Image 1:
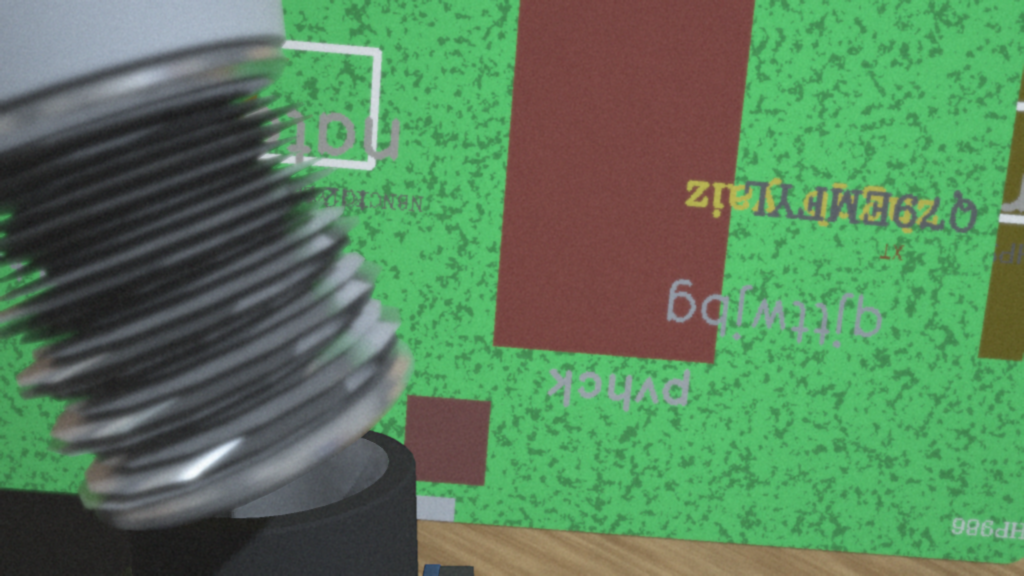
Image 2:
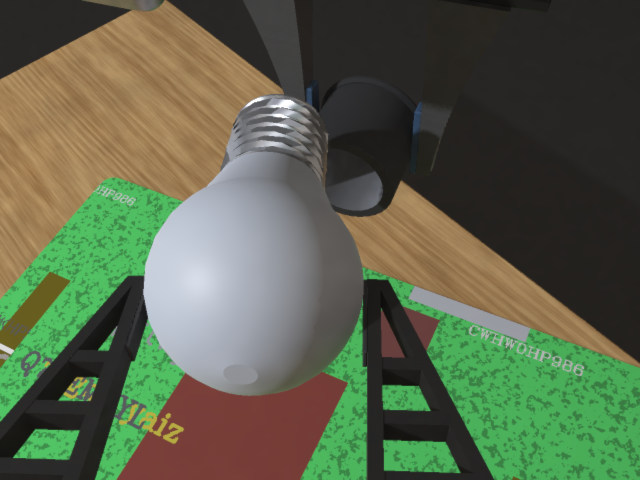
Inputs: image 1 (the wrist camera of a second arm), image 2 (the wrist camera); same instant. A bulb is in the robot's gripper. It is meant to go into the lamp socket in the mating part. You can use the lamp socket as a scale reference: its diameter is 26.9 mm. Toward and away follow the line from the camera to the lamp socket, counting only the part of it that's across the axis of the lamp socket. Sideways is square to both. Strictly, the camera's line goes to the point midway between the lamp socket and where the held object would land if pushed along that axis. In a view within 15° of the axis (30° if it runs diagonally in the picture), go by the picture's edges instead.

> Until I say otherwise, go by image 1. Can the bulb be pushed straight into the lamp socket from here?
Not yet. Swing the bulb's rear end 21° right, pivoting on its leading end. Move the bulb 0.8 mm right and 32.8 mm away from the camera. Then guide it straight in.
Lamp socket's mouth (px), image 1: [278, 468]
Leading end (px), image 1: [267, 428]
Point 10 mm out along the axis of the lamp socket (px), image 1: [274, 390]
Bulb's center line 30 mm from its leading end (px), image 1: [70, 43]
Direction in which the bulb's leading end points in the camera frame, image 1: [0.33, 0.90, 0.29]
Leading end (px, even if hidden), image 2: [280, 133]
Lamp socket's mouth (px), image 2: [342, 180]
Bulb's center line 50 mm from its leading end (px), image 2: [258, 269]
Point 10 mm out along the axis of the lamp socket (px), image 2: [330, 203]
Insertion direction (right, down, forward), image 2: [0.38, -0.74, 0.55]
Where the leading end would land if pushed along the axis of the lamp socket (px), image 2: [304, 95]
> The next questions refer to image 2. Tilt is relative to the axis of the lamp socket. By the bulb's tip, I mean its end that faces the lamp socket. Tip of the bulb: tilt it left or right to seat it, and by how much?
Right by 14°
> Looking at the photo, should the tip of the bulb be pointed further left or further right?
It should be pointed further right.
